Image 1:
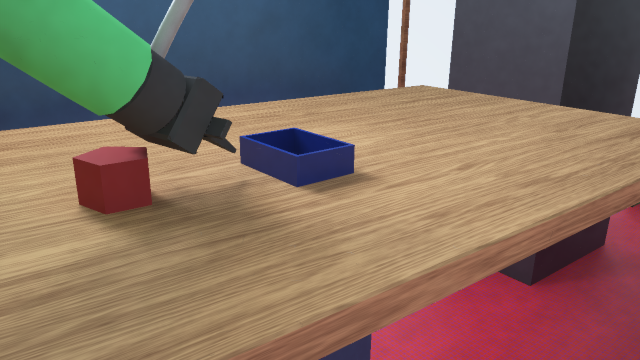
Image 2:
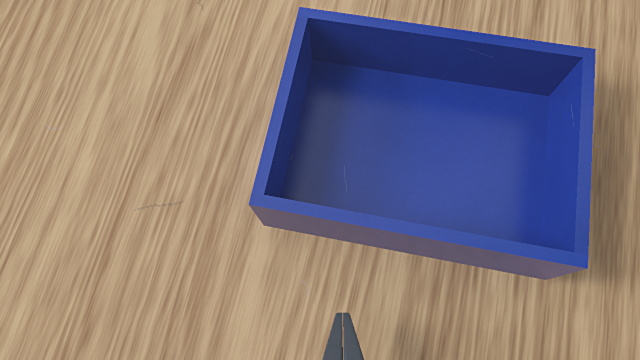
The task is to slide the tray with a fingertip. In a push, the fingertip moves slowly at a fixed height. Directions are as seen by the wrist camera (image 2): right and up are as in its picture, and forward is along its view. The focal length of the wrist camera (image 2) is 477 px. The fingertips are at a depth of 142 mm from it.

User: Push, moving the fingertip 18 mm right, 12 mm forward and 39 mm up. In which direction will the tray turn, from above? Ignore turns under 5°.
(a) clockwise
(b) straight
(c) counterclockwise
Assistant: b

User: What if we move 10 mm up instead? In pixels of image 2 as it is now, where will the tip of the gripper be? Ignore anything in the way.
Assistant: [342, 284]
